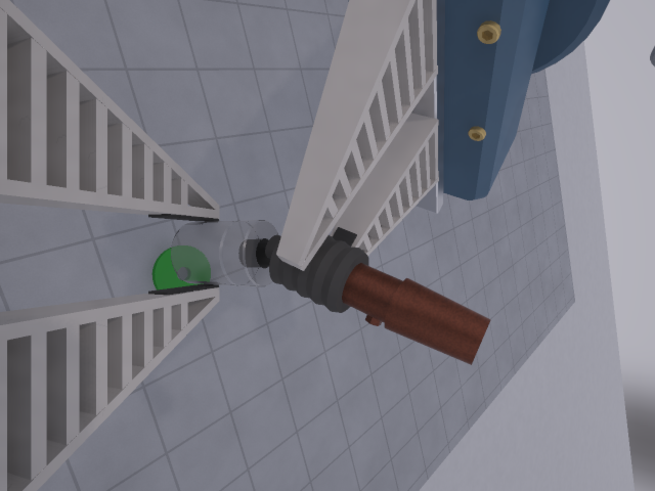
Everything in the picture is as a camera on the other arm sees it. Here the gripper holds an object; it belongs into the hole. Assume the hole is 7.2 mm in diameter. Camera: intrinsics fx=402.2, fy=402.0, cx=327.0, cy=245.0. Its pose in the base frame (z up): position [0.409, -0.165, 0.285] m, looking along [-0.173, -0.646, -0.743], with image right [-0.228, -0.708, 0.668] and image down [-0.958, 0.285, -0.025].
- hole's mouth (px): (264, 253)
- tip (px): (273, 246)
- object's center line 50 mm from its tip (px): (470, 337)
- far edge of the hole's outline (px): (272, 253)
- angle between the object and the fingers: 90°
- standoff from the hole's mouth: 1.9 mm
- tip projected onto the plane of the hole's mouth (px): (266, 246)
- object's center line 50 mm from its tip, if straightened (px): (488, 246)
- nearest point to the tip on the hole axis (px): (271, 253)

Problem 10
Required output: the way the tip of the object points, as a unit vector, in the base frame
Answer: [0.47, 0.23, -0.86]

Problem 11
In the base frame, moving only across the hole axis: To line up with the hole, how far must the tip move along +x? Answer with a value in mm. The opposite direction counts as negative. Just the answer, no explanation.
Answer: -1.5

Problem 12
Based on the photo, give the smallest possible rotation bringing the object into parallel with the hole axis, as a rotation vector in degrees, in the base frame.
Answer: [6, 19, 8]

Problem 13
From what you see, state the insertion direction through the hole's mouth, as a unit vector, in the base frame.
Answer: [0.13, 0.36, -0.93]

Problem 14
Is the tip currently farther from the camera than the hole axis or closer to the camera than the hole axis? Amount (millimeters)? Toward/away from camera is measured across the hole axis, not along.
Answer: farther, 0.7 mm

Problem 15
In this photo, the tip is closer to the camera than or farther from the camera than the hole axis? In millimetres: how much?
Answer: farther, 0.7 mm

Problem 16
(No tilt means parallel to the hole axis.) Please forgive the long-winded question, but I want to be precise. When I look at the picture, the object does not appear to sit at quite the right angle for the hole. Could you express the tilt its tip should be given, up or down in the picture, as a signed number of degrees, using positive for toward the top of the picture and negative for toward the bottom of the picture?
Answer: -21°

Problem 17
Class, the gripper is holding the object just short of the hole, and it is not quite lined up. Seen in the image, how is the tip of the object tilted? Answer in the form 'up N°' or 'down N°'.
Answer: up 21°
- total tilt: 21°
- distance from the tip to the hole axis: 1.9 mm
